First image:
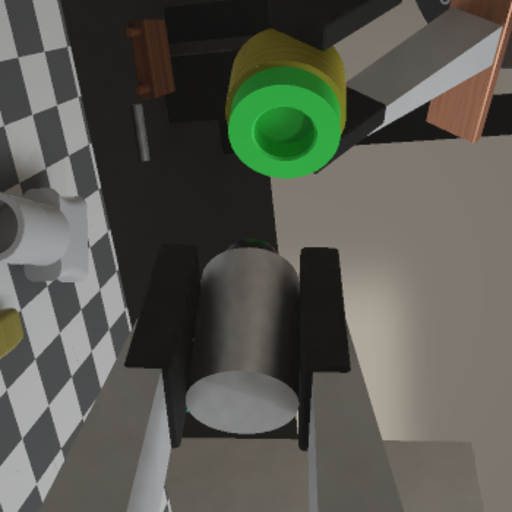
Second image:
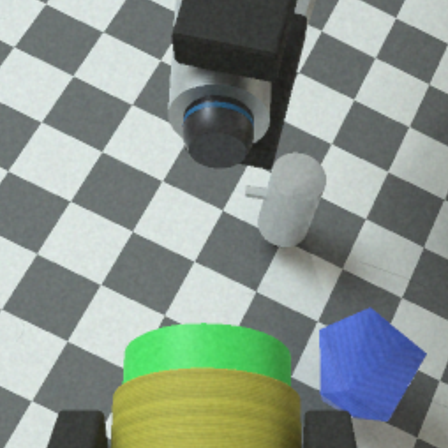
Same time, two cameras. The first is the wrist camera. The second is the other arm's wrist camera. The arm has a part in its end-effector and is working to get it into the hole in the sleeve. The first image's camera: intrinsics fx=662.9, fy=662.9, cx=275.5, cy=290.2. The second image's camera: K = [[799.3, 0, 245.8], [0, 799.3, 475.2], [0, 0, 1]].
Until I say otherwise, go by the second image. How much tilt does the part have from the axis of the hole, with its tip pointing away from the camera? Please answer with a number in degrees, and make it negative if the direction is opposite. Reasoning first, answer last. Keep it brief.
Tip at [217, 151]
10 mm back along its center line: [219, 103]
If it were straight, that would be at [217, 104]
The difference has a component of 1.2 px toward the camera
At about 3.74 px/mm, that's 1.2 / 3.74 = 0.3 mm
Its back end leans asin(0.3 / 10) = 2° that way, so its tip points away from the camera
So: 2

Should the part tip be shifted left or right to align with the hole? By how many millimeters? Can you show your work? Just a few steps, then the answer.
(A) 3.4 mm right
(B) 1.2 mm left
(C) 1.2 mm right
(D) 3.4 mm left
Tip at [217, 151], hole at [207, 358]
Gap along the axis ≈ 42.7 mm
Pushed straight in, it lands at [215, 369]
Its miss has a component of 7.3 px right
Scale that way ≈ 5.97 px/mm
Offset = 7.3 / 5.97 = 1.2 mm
So: B

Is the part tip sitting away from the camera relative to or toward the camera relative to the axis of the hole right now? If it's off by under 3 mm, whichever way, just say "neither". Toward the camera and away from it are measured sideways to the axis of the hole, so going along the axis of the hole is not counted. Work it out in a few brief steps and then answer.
The second image: tip at [217, 151], hole at [207, 358]
The first image: tip at [252, 258], hole at [284, 134]
Let g be the gap along the axis, d the offset away from the second image's camera, and s the offset to the right in the second image
s ≈ 1.2 mm
In the second image it looks 37.7 mm out along the axis: 0.92 g - 0.38 d = 37.7
In the first image it looks -4.6 mm across the axis (right is positive): -1.0 d - 0.1 s = -4.6
Solving: g = 42.8 mm, d = 4.5 mm
So: Away
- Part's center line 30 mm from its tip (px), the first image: [243, 382]
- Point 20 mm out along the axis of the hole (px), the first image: [280, 188]
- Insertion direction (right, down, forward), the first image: [0.05, -0.76, 0.65]
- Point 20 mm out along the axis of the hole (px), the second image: [209, 249]
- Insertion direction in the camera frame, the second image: [0.00, 0.97, -0.25]
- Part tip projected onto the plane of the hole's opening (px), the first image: [265, 130]

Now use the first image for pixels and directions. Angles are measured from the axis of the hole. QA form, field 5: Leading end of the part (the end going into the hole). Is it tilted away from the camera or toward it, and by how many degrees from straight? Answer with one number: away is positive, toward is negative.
2°

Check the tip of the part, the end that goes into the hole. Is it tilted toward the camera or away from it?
Away from it
